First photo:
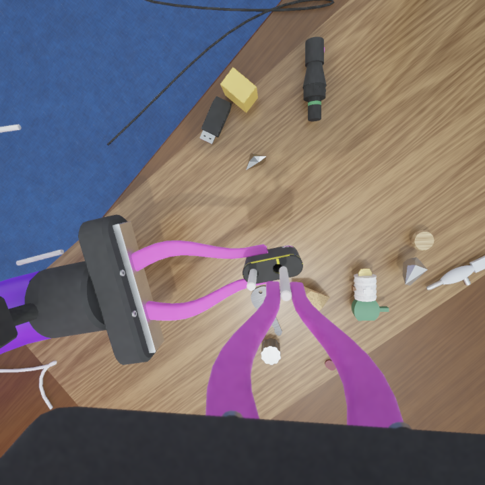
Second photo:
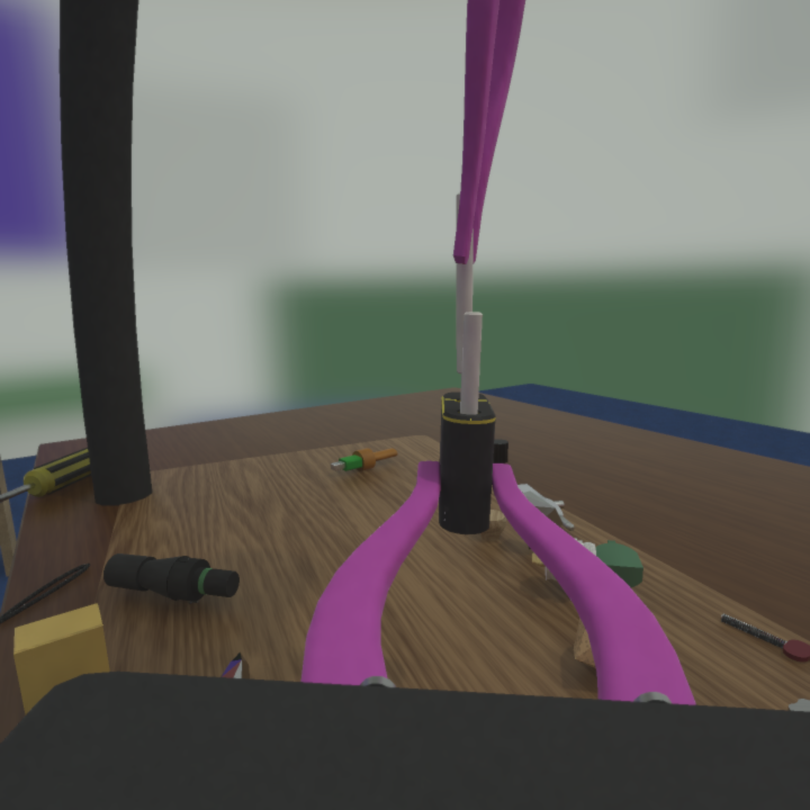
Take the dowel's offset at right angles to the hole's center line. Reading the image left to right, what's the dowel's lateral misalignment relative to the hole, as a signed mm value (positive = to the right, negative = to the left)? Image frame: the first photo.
+3 mm

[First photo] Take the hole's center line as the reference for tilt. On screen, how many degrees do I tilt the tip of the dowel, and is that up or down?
2°, up

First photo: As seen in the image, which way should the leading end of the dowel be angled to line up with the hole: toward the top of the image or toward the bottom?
top

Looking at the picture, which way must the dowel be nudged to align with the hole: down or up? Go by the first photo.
Down

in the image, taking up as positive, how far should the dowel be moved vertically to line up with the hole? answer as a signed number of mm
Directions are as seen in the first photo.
-1 mm

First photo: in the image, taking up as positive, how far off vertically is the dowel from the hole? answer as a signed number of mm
+1 mm
